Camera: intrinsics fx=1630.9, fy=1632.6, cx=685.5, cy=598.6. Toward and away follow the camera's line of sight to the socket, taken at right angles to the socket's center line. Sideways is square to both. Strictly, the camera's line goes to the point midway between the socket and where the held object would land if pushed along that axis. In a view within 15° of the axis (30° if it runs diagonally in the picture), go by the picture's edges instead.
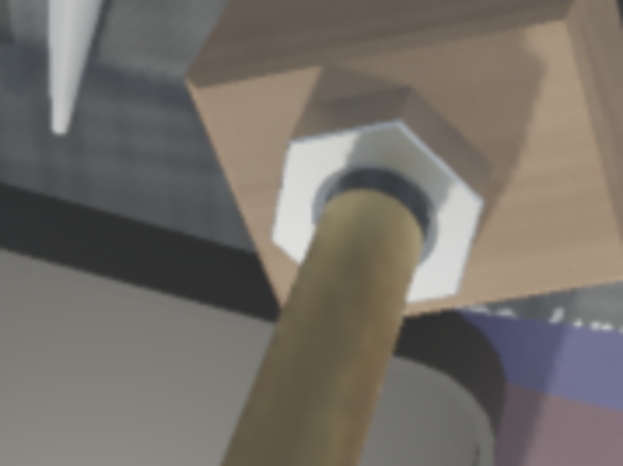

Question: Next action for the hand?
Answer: It's lined up and straight, so slide it straight in.
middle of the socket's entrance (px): (375, 221)
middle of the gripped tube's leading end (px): (369, 238)
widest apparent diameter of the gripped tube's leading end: 109 px
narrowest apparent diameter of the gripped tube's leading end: 89 px
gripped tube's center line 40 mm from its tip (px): (300, 437)
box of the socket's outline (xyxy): [322, 173, 428, 268]
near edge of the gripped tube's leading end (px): (384, 194)
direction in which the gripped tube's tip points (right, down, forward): [0.03, -0.67, 0.74]
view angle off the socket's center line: 31.3 degrees
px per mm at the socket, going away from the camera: 7.1
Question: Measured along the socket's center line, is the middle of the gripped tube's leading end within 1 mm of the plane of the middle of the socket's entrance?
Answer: no
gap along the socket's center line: 3.9 mm
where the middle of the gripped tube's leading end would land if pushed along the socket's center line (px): (375, 221)
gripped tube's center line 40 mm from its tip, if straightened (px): (300, 437)
